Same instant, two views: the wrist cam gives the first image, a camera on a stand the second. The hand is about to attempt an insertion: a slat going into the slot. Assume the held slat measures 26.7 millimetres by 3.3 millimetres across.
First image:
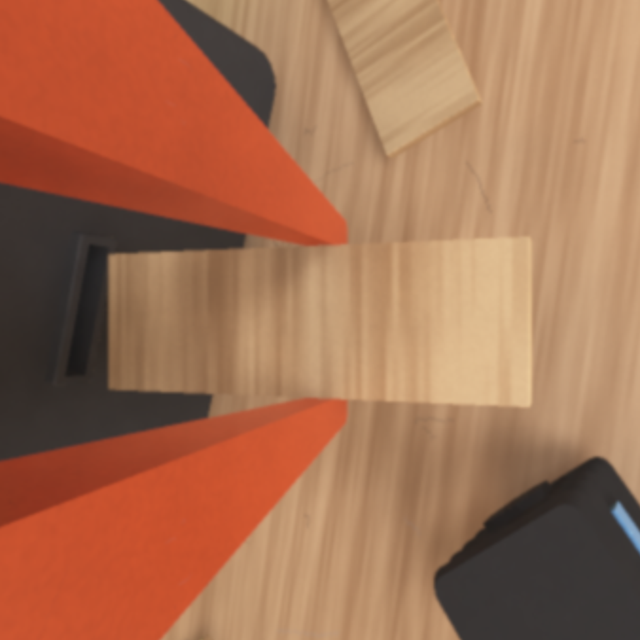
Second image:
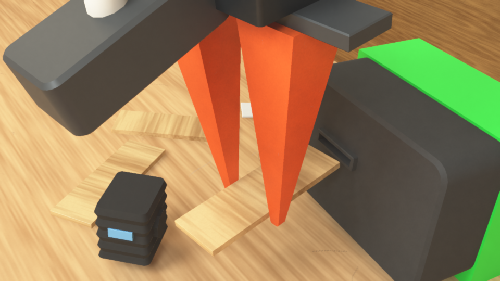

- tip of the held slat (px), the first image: (114, 321)
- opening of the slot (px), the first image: (87, 311)
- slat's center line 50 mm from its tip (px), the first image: (342, 321)
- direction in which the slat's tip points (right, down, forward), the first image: [-0.96, 0.00, 0.29]
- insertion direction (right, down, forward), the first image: [-0.88, -0.25, 0.41]
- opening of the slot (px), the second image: (333, 149)
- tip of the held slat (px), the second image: (319, 153)
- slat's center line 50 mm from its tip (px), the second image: (248, 201)
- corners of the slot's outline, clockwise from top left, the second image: (319, 132), (350, 159), (349, 167), (318, 139)
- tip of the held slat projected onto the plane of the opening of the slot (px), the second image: (333, 149)
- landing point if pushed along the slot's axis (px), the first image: (87, 311)
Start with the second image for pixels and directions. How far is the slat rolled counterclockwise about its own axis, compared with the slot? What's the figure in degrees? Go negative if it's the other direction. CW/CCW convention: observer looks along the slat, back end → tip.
0
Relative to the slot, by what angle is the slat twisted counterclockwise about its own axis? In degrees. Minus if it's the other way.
0
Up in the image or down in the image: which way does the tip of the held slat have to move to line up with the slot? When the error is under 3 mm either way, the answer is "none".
none
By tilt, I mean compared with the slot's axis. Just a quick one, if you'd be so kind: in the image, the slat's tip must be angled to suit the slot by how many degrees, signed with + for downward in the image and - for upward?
+15°
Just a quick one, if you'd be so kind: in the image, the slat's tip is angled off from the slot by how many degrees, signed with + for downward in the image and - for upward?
-15°
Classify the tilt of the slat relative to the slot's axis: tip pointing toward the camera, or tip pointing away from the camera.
away
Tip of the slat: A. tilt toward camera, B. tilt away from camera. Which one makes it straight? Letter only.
A
